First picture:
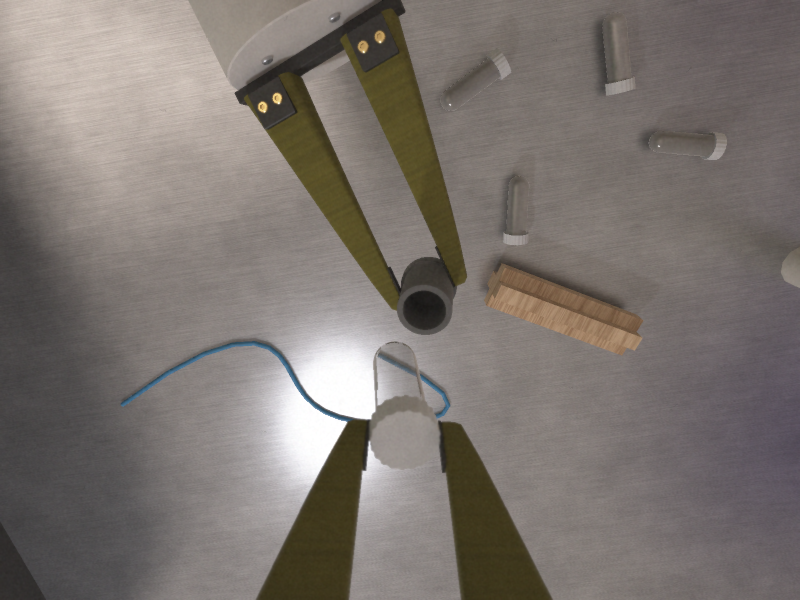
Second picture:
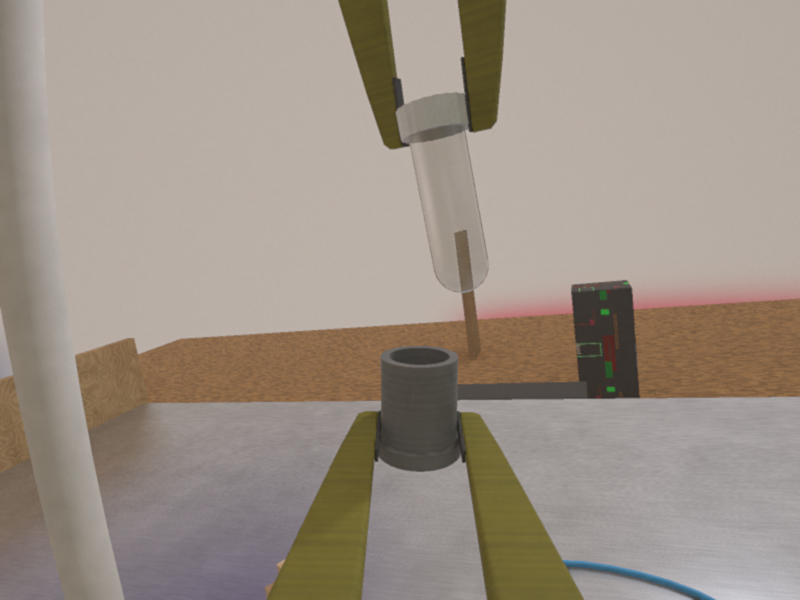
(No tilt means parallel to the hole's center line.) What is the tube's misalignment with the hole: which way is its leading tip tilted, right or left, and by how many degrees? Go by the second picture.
Right, 12 degrees
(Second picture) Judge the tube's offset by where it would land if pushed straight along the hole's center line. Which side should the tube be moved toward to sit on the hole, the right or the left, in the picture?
left
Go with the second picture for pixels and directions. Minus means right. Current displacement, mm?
-14.6 mm
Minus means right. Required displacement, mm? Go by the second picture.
14.6 mm
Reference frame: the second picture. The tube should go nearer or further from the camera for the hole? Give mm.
Nearer, 5.6 mm.
